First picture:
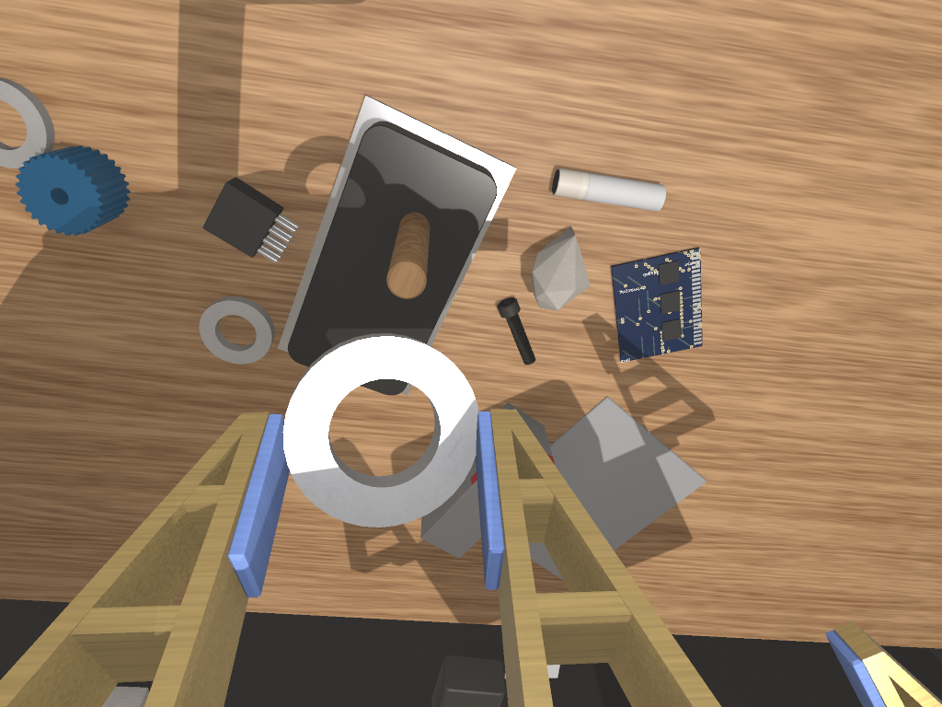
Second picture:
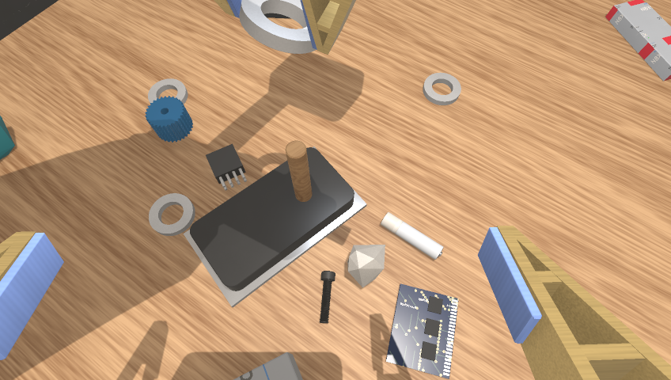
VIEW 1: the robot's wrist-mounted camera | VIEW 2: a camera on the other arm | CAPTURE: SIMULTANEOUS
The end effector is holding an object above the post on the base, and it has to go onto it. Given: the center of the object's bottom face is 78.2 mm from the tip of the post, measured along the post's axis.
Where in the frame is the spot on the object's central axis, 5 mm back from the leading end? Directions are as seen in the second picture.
(285, 14)

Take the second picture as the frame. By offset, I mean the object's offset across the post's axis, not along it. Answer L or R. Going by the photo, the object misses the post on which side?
R

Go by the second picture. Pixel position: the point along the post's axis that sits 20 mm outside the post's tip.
(292, 127)

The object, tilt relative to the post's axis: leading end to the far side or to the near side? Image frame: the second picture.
near side

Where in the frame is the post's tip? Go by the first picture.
(406, 281)

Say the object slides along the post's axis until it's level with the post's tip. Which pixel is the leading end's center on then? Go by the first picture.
(407, 268)

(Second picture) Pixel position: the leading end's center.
(282, 27)

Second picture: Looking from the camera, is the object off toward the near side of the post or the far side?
Far side

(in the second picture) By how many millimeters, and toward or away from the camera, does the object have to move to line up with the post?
2.8 mm toward the camera.

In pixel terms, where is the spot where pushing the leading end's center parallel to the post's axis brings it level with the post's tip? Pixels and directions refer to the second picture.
(299, 143)

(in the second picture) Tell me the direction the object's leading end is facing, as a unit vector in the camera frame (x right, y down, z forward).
[-0.33, 0.58, 0.74]

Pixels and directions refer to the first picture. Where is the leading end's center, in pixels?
(382, 425)

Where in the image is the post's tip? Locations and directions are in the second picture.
(295, 148)

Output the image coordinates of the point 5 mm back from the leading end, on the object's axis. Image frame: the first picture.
(385, 433)

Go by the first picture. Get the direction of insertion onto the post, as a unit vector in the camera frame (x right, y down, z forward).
[-0.05, -0.46, 0.89]

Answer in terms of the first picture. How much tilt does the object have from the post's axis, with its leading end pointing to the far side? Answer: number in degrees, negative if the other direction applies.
+22

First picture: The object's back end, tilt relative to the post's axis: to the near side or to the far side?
near side
